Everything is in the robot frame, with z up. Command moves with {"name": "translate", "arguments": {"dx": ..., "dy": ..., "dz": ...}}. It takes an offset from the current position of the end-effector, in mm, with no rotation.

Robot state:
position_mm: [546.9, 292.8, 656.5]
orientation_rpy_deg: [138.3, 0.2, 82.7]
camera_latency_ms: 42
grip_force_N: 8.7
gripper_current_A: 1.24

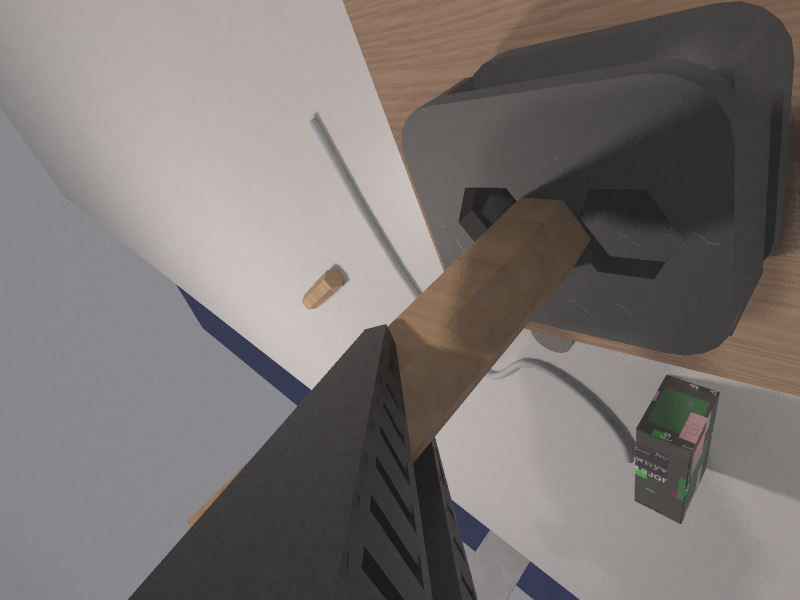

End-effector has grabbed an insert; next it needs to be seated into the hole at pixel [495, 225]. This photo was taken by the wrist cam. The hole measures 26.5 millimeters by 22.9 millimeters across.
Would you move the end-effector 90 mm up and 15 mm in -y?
{"name": "translate", "arguments": {"dx": 0.0, "dy": -15.0, "dz": 90.0}}
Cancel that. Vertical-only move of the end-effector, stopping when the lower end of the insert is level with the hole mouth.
{"name": "translate", "arguments": {"dx": 0.0, "dy": 0.0, "dz": -0.1}}
